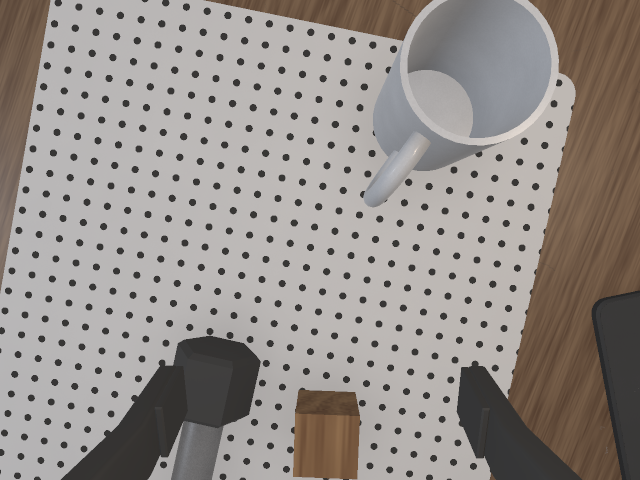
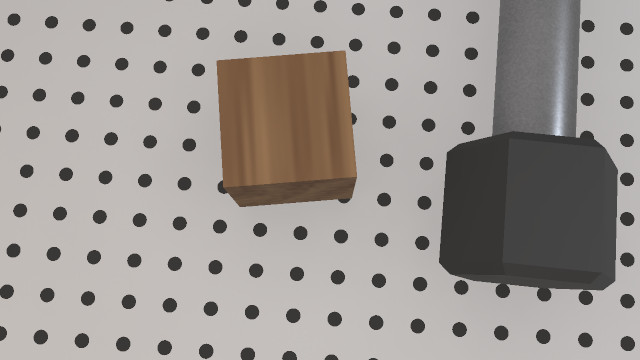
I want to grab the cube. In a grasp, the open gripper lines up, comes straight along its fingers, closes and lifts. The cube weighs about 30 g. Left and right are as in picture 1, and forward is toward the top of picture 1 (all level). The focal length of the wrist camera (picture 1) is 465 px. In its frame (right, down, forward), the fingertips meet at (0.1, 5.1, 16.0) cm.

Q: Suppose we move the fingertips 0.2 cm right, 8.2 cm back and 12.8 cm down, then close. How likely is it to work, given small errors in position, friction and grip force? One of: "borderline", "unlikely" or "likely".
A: likely

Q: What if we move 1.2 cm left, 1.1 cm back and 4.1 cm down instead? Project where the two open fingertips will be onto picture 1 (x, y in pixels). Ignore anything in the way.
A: (187, 378) and (403, 379)
